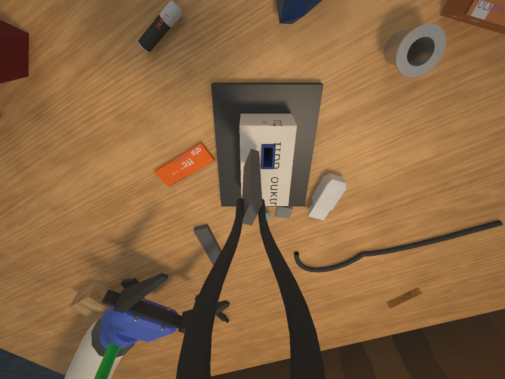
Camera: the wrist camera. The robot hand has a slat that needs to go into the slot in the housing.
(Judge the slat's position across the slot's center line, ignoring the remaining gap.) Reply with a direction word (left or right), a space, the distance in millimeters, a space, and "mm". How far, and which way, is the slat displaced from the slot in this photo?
left 13.8 mm
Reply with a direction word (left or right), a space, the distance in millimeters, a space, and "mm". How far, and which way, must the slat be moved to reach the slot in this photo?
right 13.8 mm
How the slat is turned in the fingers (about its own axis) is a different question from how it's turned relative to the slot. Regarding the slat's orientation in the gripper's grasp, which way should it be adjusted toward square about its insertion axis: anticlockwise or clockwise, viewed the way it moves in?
Anticlockwise
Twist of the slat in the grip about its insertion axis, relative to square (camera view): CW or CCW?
CW
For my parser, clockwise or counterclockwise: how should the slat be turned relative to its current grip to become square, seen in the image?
counterclockwise
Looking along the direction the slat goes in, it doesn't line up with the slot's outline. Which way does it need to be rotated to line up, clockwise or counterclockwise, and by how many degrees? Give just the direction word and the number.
counterclockwise 20.1
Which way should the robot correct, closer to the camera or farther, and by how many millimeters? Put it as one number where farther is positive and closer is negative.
+1.4 mm
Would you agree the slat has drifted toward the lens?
Yes
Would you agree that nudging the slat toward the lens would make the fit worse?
Yes
